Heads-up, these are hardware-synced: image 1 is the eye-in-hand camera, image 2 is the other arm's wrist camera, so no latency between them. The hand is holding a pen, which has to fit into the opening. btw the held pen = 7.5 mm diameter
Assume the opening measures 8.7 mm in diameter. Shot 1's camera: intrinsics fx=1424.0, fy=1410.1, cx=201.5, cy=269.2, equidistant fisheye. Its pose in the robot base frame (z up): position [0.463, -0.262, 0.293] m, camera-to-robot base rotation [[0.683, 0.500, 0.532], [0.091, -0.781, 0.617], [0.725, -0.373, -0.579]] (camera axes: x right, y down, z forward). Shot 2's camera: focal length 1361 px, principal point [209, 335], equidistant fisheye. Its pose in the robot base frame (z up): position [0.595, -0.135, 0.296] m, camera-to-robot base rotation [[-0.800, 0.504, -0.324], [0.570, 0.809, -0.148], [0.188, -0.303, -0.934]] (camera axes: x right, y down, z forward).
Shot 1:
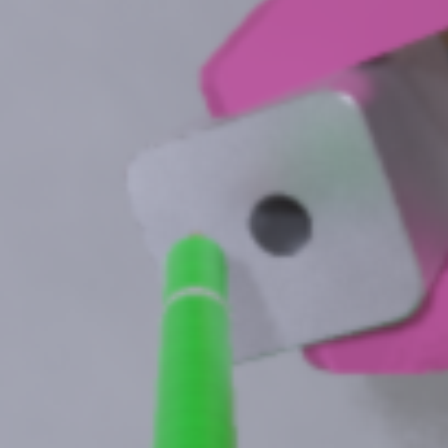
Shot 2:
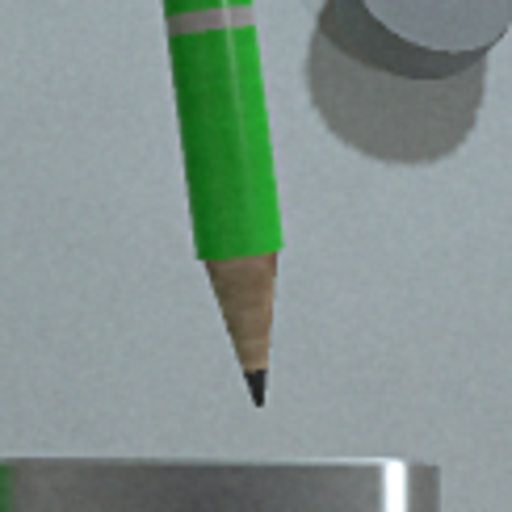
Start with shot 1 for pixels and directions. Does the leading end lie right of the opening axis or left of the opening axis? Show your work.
Leading end at [196, 232], opening at [280, 225]
Gap along the axis ≈ 5.8 mm
Pushed straight in, it lands at [211, 219]
Its miss has a component of 69.7 px left
Scale that way ≈ 7.28 px/mm
Offset = 69.7 / 7.28 = 9.6 mm
Answer: Left
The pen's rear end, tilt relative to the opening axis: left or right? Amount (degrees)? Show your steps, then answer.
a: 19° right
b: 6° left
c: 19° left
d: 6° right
Leading end at [196, 232]
50 mm back along its center line: [195, 388]
If it were straight, that would be at [27, 375]
The difference has a component of 158.4 px right
At about 9.6 px/mm, that's 158.4 / 9.6 = 16.5 mm
Its rear end leans asin(16.5 / 50) = 19° that way, so its leading end points left
Answer: a
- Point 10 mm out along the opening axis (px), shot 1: [257, 247]
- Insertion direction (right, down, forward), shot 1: [0.33, -0.31, 0.89]
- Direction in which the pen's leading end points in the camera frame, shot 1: [0.00, -0.33, 0.94]
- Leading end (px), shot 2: [259, 405]
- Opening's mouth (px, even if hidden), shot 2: [219, 469]
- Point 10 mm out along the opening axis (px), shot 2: [219, 341]
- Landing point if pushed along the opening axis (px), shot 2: [259, 474]
